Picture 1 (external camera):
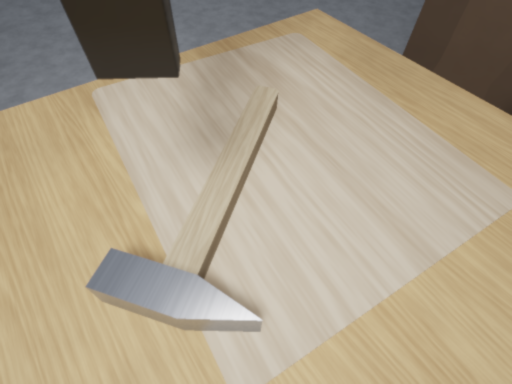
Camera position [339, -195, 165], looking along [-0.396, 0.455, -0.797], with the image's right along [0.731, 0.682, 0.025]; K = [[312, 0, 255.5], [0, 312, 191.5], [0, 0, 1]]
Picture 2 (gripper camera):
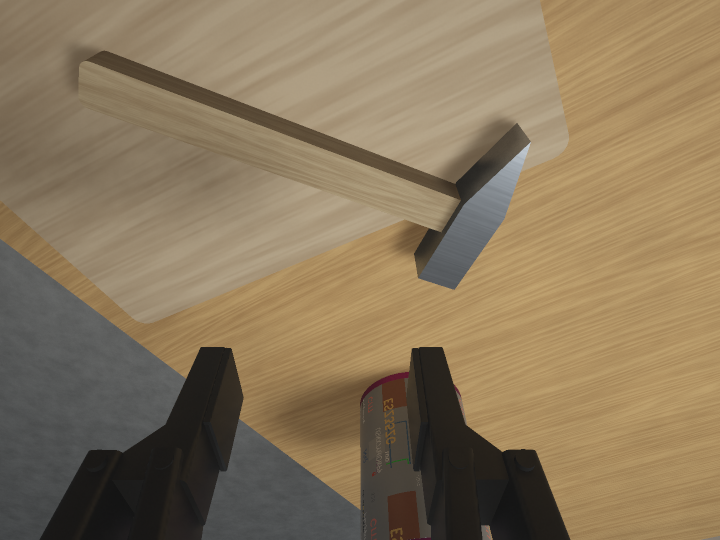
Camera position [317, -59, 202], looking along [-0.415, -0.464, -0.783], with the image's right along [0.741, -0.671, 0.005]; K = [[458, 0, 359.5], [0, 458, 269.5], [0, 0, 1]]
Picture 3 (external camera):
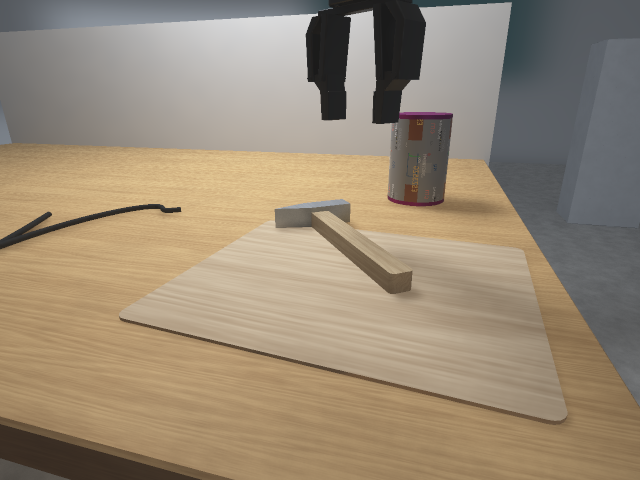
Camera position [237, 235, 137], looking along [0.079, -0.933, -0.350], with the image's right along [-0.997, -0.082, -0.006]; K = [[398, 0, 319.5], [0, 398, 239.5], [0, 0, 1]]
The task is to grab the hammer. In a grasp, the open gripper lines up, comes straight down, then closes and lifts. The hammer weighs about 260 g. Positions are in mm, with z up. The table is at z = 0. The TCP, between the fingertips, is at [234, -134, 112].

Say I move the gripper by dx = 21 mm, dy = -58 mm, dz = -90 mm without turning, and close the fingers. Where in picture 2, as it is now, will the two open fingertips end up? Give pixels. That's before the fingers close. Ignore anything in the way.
[393, 266] and [497, 266]

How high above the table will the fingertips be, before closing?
22 mm

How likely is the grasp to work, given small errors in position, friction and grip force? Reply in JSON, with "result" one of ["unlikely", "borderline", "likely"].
{"result": "borderline"}
